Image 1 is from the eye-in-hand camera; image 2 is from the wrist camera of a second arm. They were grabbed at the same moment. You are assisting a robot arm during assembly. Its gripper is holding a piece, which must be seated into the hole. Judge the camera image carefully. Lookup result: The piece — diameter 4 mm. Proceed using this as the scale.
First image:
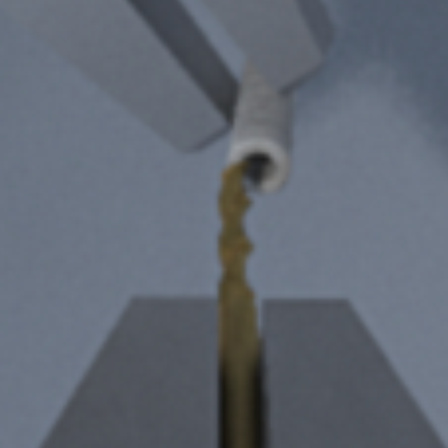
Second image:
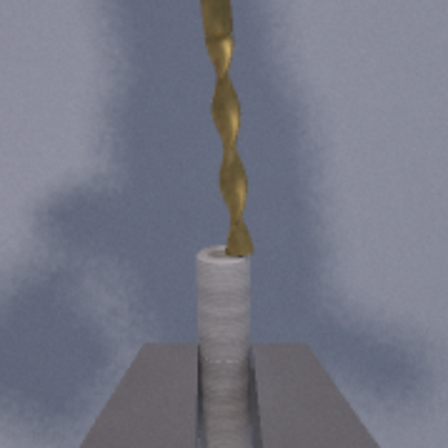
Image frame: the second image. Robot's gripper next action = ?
Swing the piece's back end 5.1° to the right, pivoting on its leading end. Shift the piece 2 mm to the left and 2 mm further from the camera. Then guide it straight in.
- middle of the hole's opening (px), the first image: [258, 169]
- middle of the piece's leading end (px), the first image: [234, 170]
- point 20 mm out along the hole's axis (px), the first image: [247, 259]
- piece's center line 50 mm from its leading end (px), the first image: [240, 435]
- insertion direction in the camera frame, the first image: [0.10, -0.37, 0.92]
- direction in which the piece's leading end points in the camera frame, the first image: [0.02, -0.34, 0.94]
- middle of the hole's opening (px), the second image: [223, 252]
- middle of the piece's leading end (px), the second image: [240, 253]
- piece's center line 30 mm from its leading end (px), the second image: [219, 37]
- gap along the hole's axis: 0 mm
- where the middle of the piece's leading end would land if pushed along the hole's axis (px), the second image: [240, 256]
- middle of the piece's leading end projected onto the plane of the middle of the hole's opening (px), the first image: [235, 169]

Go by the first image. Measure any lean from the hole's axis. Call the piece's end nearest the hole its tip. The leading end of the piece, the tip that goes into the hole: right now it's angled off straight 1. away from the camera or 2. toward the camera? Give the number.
1
